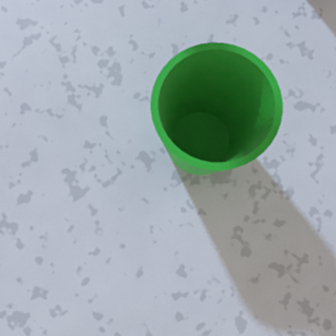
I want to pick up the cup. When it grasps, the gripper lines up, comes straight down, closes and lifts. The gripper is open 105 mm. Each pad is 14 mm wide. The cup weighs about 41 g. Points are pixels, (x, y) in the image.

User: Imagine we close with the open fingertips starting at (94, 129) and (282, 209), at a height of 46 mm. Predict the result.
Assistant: It slips out as the fingers close.
